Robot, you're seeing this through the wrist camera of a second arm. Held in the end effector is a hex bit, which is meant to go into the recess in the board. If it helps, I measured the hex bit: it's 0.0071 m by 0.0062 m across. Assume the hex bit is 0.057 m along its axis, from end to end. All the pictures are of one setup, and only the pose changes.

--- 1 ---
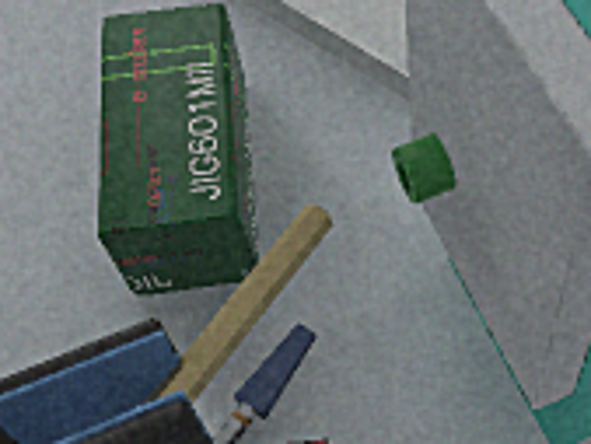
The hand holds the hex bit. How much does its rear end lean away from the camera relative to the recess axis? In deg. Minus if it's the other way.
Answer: -20
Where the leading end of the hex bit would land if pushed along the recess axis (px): (412, 177)
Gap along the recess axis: 20.9 mm

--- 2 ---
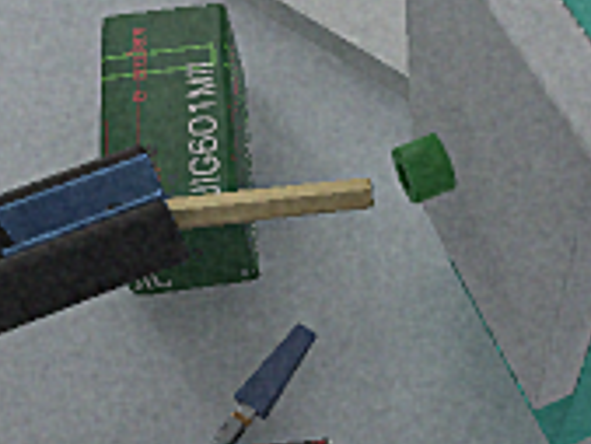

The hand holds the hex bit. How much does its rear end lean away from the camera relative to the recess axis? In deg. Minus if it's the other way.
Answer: +8
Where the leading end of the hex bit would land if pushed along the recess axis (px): (404, 180)
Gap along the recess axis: 7.7 mm

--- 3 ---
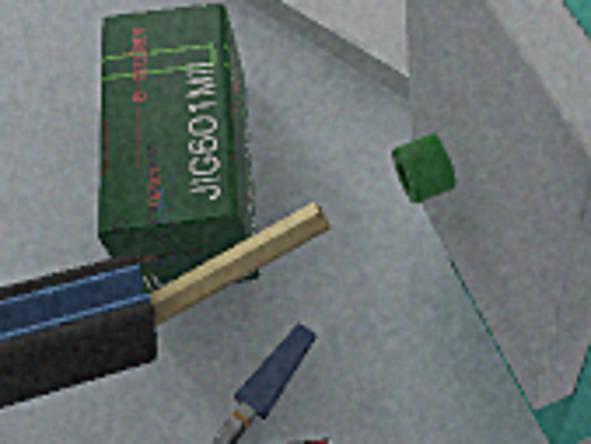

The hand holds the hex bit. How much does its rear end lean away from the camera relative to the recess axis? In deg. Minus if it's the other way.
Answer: +14
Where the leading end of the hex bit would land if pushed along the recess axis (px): (403, 183)
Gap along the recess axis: 19.4 mm
